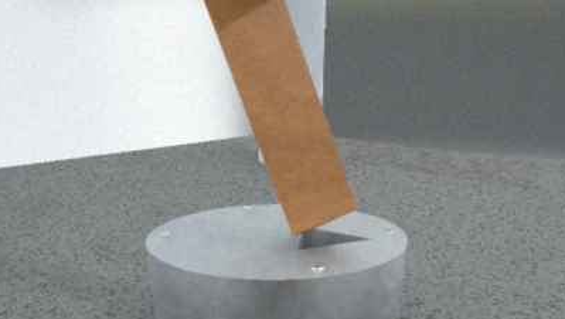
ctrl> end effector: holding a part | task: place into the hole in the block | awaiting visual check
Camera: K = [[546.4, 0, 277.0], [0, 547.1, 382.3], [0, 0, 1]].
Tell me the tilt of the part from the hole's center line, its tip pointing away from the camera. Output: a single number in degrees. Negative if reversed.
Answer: -17
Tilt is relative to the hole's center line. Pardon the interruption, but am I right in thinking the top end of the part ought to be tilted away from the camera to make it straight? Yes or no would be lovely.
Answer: No
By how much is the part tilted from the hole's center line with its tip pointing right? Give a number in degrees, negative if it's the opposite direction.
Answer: 23
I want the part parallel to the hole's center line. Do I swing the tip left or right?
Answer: left
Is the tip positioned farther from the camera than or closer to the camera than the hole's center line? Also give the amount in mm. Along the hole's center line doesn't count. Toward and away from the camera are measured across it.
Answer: Hard to tell from this view: somewhere between 14 mm closer and 4 mm closer. I'd look again from closer, or from another side.
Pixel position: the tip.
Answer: (317, 226)
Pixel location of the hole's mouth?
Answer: (324, 238)
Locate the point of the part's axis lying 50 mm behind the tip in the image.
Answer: (274, 109)
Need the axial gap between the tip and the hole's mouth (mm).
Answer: 8 mm
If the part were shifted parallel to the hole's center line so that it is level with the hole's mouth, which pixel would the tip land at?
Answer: (317, 243)
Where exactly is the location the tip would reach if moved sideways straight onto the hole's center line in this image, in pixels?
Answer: (325, 220)
